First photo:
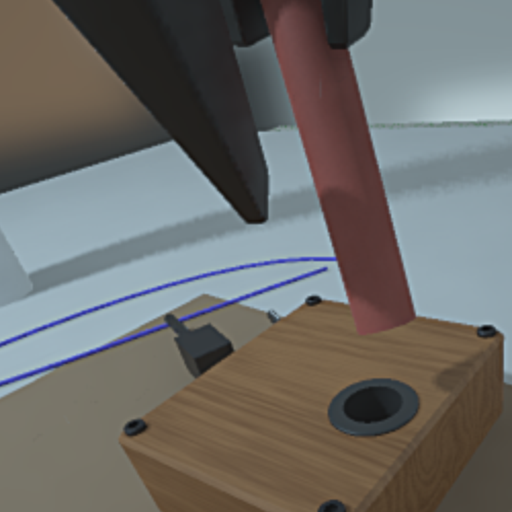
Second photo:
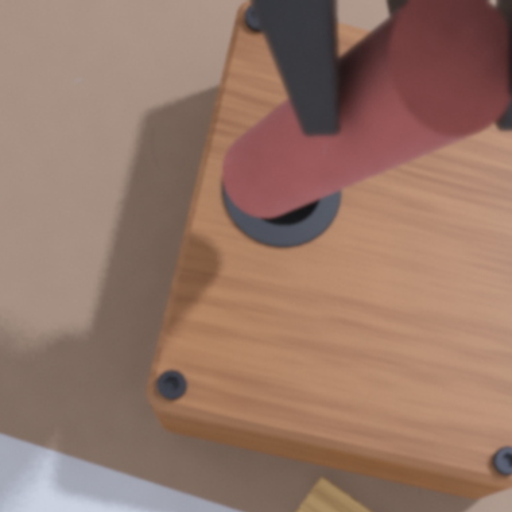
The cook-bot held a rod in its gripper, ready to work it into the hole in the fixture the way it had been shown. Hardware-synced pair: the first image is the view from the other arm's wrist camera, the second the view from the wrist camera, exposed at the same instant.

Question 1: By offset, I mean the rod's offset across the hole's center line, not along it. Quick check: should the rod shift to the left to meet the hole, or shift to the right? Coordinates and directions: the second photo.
It should shift to the right.
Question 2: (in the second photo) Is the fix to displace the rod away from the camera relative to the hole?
Yes
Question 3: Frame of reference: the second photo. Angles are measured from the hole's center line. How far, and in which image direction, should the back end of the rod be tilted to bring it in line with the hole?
15° to the left
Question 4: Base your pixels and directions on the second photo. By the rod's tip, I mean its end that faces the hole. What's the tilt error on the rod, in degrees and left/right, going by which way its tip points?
15° left
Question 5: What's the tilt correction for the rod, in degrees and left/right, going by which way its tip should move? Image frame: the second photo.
15° right
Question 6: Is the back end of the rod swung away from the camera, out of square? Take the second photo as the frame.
No
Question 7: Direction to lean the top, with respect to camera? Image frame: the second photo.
Away from the camera.
